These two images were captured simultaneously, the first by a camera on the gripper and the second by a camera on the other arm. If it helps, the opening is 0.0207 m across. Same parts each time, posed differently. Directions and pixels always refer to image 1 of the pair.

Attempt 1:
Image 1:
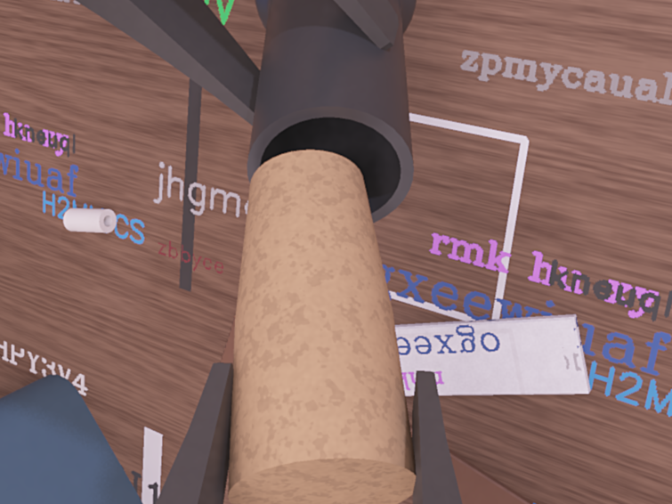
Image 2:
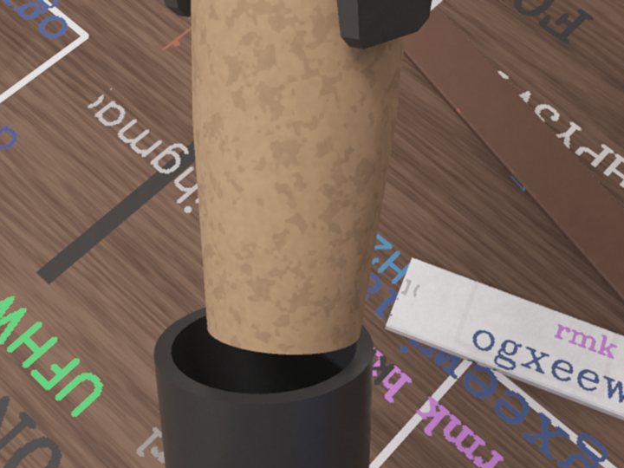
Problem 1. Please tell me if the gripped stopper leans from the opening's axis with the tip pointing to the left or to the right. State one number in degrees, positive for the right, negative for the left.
-5.0
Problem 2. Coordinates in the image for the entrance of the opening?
(330, 173)
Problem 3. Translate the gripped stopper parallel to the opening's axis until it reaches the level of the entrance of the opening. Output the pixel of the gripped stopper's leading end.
(307, 172)
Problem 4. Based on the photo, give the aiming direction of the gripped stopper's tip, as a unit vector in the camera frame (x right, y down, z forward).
[-0.08, -0.80, 0.60]

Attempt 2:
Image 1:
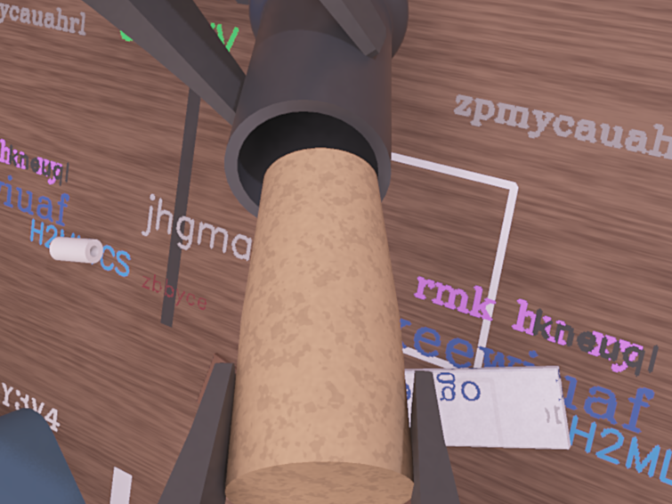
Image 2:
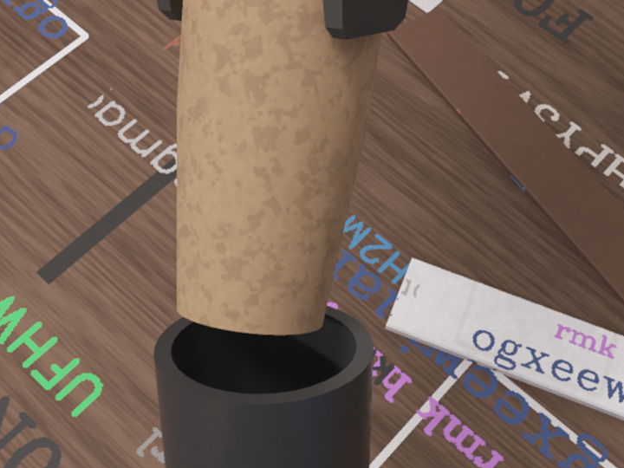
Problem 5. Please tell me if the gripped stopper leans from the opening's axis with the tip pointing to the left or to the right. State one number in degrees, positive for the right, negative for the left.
-5.3
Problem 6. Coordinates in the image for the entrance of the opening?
(307, 171)
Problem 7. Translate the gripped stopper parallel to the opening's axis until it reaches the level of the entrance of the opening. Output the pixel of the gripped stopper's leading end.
(322, 172)
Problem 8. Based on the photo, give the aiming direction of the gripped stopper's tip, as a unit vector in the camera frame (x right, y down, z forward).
[-0.02, -0.81, 0.59]

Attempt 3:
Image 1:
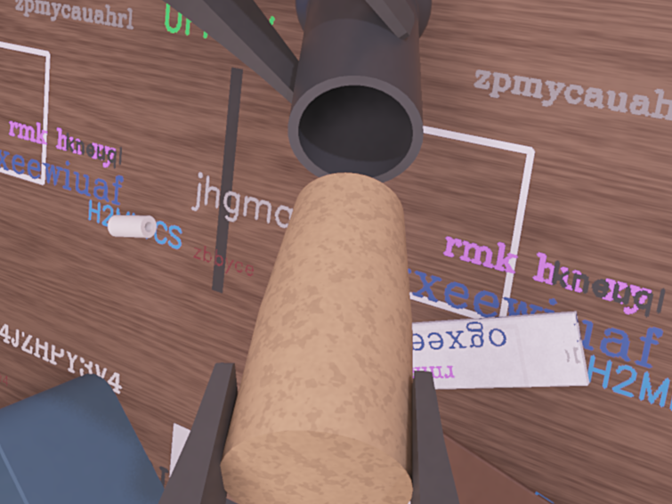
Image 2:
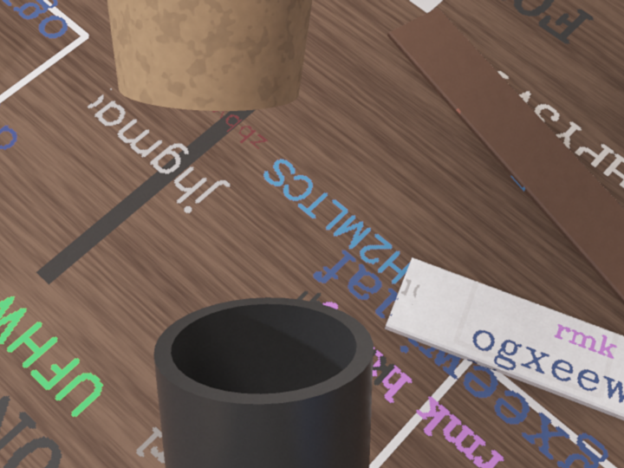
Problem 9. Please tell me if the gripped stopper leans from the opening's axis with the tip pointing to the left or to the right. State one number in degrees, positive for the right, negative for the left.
+2.4
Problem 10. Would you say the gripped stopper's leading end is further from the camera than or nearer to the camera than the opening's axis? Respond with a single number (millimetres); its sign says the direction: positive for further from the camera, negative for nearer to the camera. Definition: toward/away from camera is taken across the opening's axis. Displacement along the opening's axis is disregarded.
-5.7
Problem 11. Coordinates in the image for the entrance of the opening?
(355, 134)
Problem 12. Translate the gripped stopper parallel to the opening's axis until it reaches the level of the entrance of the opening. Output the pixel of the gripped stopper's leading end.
(355, 107)
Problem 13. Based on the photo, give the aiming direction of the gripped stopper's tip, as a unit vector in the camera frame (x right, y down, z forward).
[0.08, -0.67, 0.74]

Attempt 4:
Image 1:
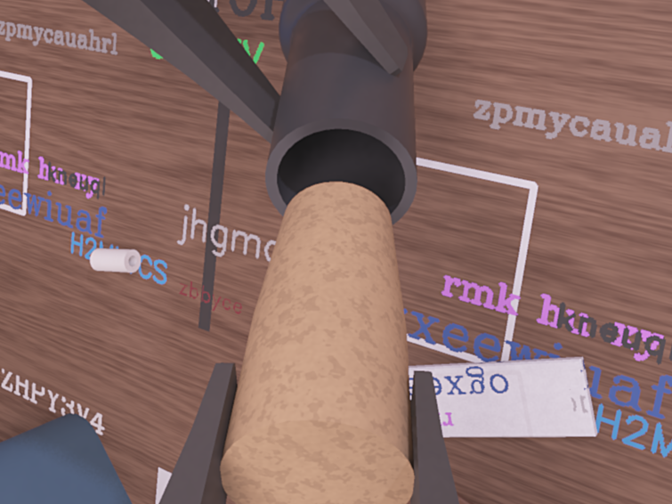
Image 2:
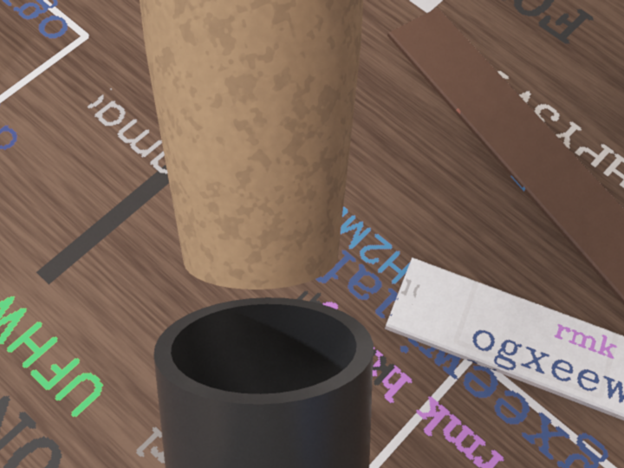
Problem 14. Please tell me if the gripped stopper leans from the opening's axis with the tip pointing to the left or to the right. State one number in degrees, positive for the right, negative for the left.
0.0
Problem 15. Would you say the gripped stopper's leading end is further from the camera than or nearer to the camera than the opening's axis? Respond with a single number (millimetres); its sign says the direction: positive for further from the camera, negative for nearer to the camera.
0.0
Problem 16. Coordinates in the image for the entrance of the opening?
(341, 182)
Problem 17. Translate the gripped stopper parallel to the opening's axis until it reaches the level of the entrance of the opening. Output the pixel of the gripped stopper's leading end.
(341, 182)
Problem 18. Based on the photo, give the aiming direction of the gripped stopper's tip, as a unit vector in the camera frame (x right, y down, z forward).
[0.04, -0.62, 0.79]
